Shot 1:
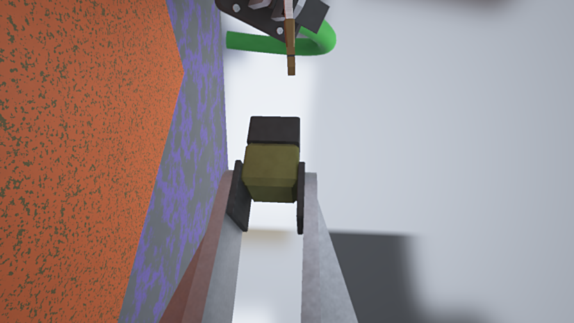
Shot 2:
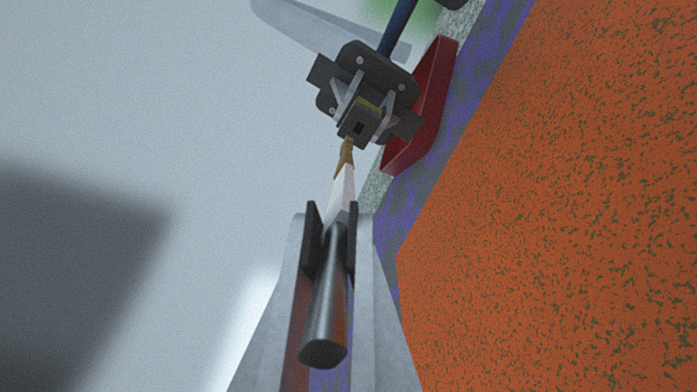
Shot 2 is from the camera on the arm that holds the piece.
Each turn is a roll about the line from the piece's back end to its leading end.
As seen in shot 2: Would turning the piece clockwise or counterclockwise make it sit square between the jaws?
counterclockwise
